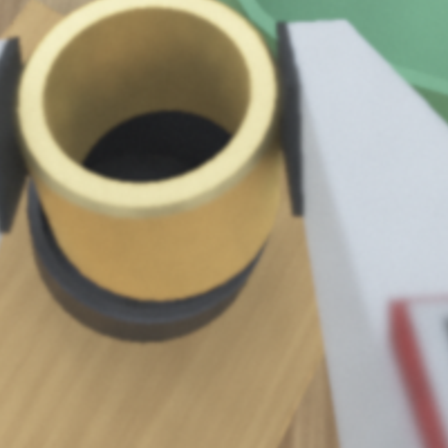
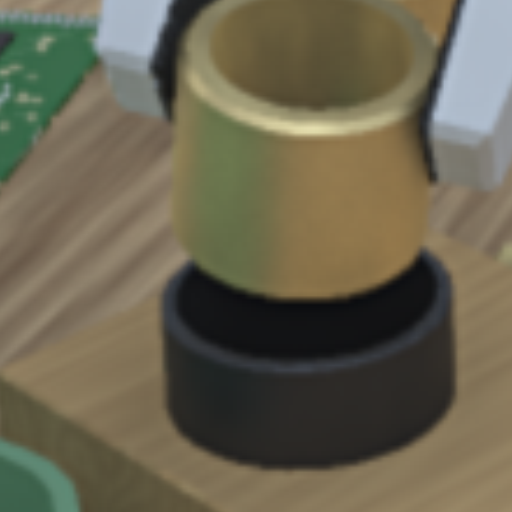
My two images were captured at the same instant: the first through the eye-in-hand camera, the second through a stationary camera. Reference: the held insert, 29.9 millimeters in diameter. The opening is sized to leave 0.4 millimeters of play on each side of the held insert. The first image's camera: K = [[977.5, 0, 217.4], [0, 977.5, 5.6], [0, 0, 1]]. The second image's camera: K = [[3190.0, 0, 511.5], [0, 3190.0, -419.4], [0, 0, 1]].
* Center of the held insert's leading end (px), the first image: (164, 186)
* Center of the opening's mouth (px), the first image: (151, 195)
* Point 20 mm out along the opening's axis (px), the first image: (161, 139)
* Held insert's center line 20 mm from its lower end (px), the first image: (149, 104)
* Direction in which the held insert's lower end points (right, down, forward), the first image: [0.04, 0.61, 0.79]
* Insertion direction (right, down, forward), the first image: [-0.12, 0.50, 0.86]
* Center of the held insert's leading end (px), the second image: (299, 215)
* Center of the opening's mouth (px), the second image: (306, 291)
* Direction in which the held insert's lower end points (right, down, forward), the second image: [-0.09, 0.89, 0.44]
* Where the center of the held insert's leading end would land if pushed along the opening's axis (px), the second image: (302, 282)
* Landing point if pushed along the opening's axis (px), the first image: (159, 208)
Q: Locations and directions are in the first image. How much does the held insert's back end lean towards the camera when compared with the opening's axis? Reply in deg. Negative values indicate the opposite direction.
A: -6
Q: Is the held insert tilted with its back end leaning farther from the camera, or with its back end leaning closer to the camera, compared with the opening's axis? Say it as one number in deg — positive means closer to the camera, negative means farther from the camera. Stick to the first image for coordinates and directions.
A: -6
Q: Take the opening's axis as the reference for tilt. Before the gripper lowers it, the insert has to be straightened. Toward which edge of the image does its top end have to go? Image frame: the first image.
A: Right
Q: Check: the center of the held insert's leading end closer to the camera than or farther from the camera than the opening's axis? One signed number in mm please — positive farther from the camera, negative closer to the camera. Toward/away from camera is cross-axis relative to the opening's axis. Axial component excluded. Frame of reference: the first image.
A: -1.7
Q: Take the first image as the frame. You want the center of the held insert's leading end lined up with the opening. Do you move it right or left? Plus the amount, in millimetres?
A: Left, 1.4 mm
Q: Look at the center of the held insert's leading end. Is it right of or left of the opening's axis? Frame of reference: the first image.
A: Right
